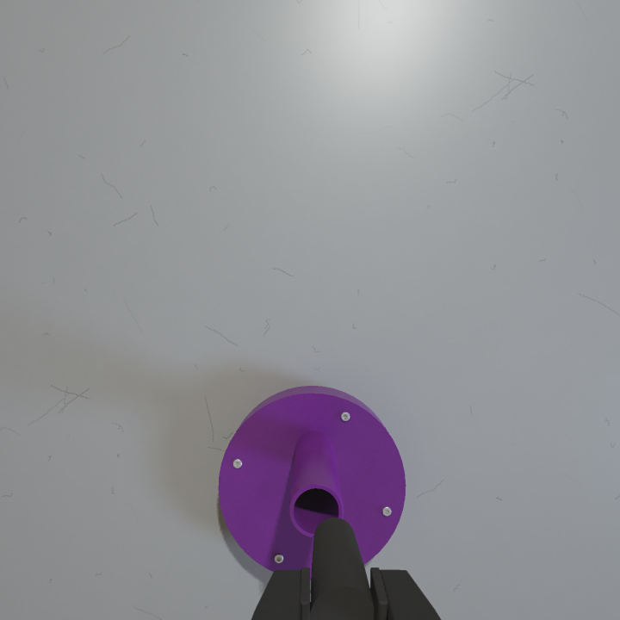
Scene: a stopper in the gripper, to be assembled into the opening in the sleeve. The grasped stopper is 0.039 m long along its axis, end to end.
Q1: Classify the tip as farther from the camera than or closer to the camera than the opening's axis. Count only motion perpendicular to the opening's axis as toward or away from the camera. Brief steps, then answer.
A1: Tip at (334, 538), opening at (316, 511)
Gap along the axis ≈ 10.3 mm
Pushed straight in, it lands at (332, 523)
Its miss has a component of 13.0 px farther from the camera
Scale that way ≈ 2.92 px/mm
Offset = 13.0 / 2.92 = 4.5 mm
=> farther
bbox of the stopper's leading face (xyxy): [313, 517, 354, 558]
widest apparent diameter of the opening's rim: 46 px
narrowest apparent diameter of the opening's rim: 45 px
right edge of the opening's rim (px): (338, 509)
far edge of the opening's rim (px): (317, 533)
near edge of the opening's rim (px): (314, 488)
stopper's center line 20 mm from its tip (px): (338, 574)
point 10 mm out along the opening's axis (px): (316, 524)
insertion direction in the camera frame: [0.00, 0.00, 1.00]
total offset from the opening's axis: 7.0 mm
